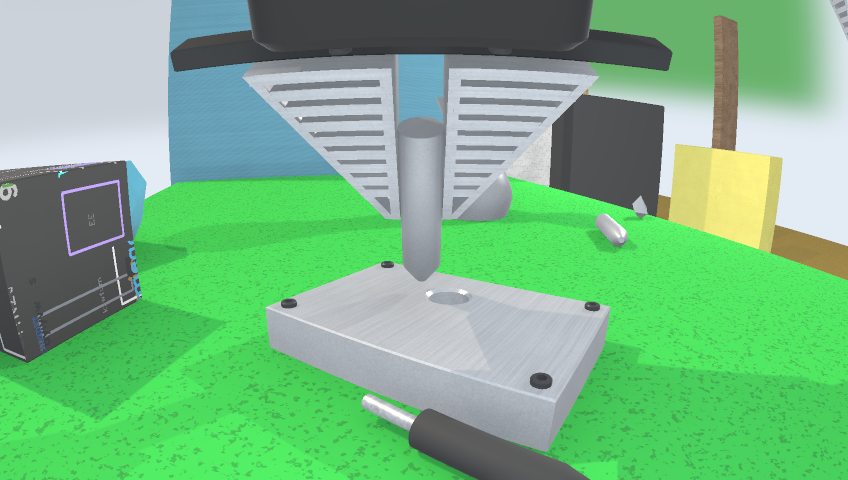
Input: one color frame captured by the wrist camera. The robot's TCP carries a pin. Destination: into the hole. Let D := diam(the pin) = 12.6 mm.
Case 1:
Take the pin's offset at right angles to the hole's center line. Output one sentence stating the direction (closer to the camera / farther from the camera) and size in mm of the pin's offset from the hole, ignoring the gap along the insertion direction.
The pin is 6 mm farther from the camera.

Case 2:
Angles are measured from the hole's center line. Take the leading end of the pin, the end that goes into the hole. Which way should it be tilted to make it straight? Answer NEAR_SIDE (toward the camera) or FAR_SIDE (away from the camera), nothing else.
NEAR_SIDE

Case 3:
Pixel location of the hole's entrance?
(448, 295)

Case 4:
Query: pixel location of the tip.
(421, 277)

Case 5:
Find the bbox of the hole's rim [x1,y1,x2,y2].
[428, 288, 469, 303]

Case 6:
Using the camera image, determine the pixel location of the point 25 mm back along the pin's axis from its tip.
(421, 221)

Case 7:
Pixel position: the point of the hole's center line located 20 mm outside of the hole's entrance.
(450, 238)

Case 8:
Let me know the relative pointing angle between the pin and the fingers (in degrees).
0.0

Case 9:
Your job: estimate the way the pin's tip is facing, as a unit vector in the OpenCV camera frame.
[0.00, 0.74, 0.67]

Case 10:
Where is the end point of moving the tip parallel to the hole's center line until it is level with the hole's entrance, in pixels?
(421, 288)

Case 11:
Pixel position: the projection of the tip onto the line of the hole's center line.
(449, 283)
